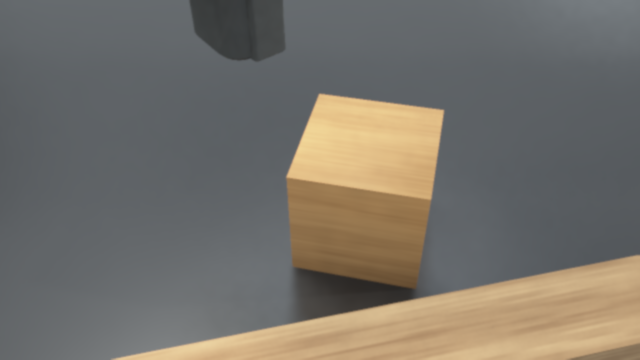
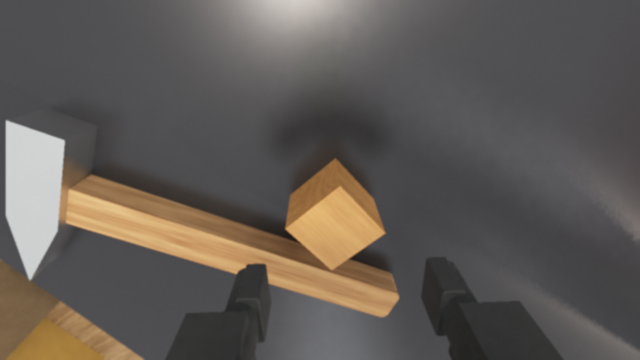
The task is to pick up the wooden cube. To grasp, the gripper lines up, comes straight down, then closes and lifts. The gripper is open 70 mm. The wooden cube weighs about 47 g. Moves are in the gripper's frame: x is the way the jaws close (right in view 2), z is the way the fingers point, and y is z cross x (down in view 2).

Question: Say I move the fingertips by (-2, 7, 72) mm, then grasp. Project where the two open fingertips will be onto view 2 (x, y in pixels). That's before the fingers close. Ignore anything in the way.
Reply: (281, 214) and (385, 210)

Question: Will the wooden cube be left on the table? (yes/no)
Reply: no

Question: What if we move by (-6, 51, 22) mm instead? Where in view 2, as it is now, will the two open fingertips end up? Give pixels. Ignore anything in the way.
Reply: (272, 323) and (391, 318)

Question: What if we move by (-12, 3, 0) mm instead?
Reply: (243, 290) and (395, 285)

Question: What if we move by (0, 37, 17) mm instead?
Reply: (279, 312) and (406, 307)

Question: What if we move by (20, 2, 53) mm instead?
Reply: (314, 221) and (429, 217)

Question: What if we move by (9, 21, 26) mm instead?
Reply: (294, 278) and (420, 273)

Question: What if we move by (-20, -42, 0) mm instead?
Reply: (208, 205) and (384, 198)

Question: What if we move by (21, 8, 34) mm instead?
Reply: (315, 248) and (439, 244)

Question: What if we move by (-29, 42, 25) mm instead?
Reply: (231, 308) and (351, 304)
